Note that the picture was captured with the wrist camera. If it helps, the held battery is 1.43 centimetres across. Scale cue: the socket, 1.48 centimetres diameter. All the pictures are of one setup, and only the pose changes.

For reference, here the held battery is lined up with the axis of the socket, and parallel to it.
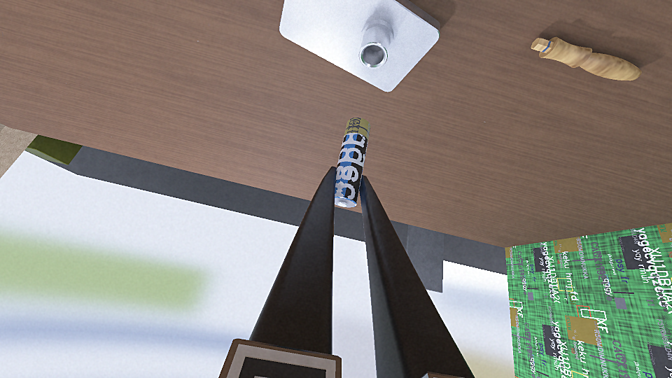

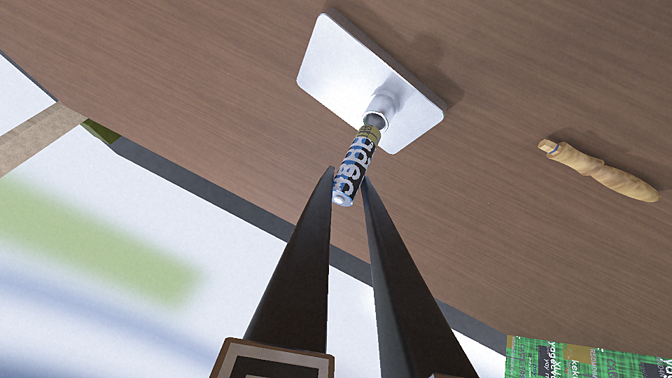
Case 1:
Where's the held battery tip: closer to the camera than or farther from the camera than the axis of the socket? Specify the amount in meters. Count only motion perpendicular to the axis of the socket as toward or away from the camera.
0.012 m closer
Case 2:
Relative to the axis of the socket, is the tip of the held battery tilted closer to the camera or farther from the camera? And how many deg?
2° farther
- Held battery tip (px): (369, 133)

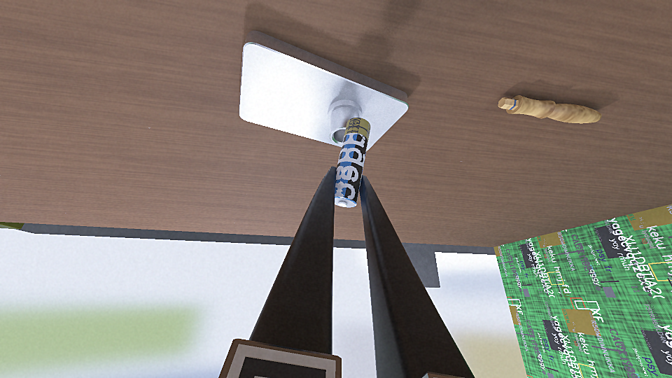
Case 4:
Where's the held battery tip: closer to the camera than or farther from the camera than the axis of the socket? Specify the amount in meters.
0.014 m closer
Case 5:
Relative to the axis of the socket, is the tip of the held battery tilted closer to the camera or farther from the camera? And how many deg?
1° closer
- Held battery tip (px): (358, 125)

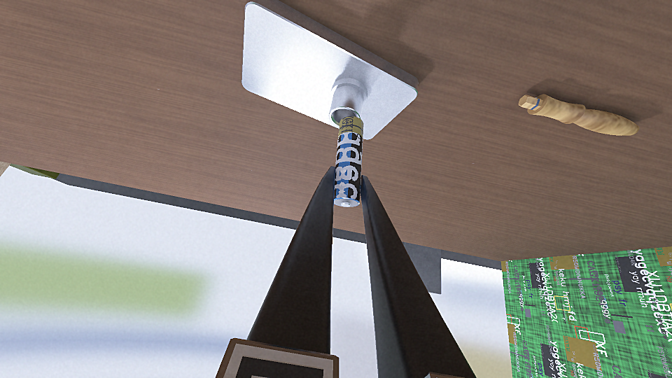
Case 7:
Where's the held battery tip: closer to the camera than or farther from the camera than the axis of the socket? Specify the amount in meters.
0.004 m closer
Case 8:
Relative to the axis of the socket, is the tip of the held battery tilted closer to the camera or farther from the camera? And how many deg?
0°
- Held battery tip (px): (351, 123)

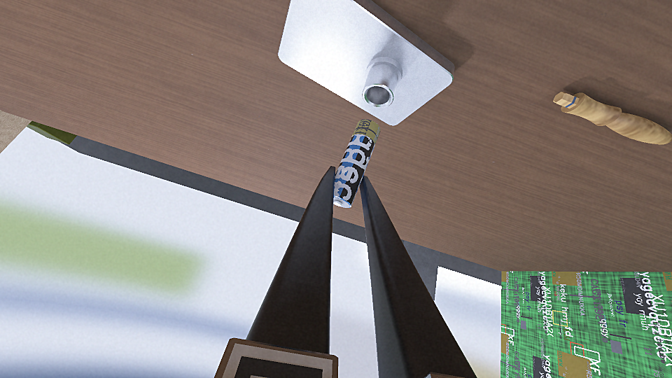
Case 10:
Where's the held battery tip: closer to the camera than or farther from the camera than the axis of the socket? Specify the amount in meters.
0.000 m
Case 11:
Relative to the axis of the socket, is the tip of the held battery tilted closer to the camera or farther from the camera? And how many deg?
1° closer
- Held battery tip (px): (369, 127)

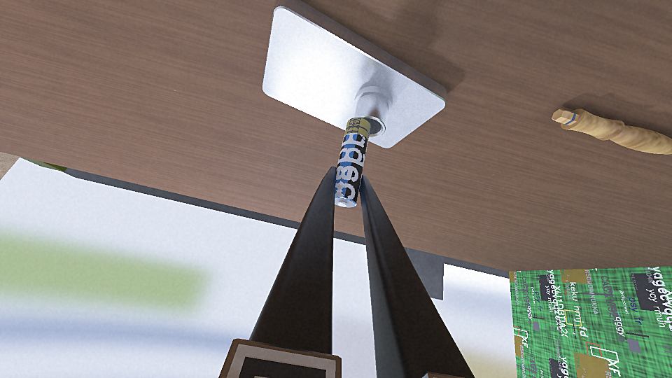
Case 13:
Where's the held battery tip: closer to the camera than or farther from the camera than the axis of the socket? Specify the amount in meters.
0.001 m closer
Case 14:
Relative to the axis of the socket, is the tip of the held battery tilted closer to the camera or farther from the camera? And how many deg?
0°
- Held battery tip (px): (358, 125)

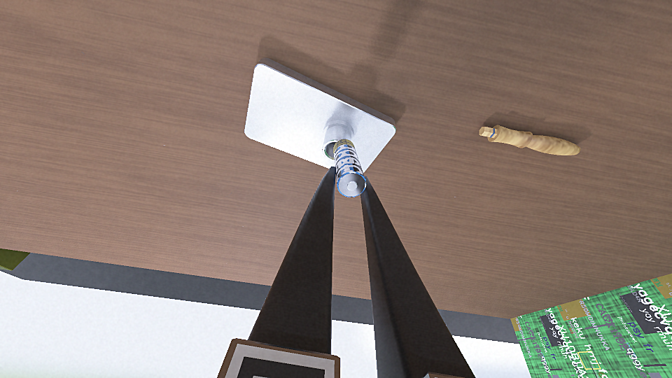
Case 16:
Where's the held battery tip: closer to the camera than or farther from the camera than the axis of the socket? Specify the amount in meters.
0.008 m closer
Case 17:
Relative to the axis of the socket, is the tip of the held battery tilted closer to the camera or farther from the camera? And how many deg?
20° farther
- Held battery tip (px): (344, 149)

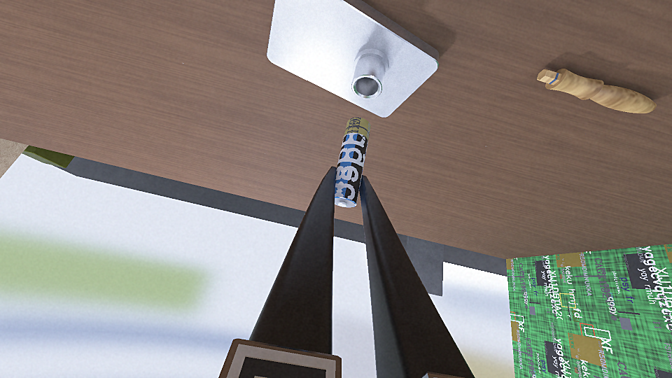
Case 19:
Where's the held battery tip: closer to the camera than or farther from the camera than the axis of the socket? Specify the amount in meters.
0.000 m
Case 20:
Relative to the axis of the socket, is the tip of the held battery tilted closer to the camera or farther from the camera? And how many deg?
0°
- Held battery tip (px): (358, 125)
